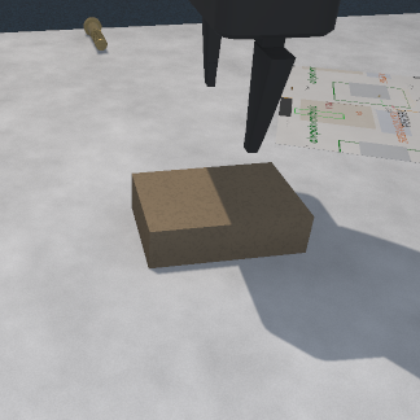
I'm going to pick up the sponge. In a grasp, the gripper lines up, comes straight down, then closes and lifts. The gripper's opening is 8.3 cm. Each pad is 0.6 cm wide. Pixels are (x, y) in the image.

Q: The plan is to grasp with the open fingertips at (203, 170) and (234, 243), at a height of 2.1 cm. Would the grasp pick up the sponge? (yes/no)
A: yes
